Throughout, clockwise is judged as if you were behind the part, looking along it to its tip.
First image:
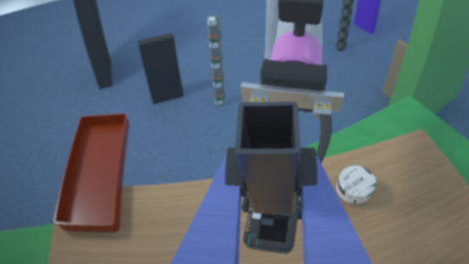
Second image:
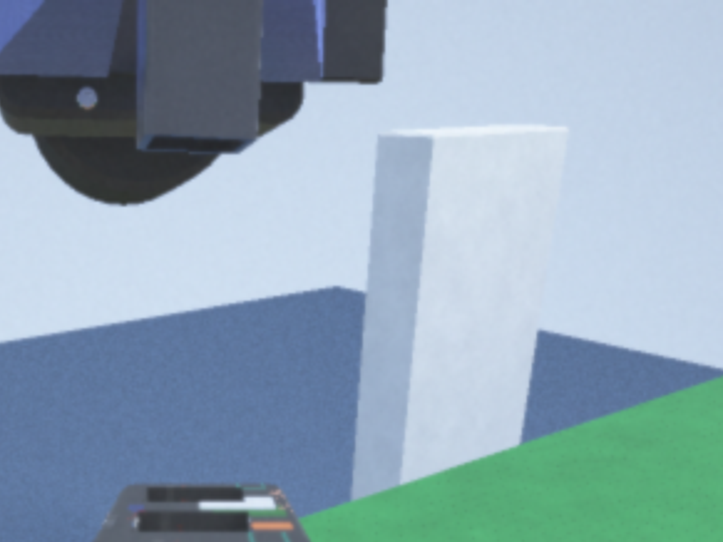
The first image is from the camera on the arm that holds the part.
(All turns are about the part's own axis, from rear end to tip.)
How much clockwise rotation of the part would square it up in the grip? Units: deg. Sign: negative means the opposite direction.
0.0
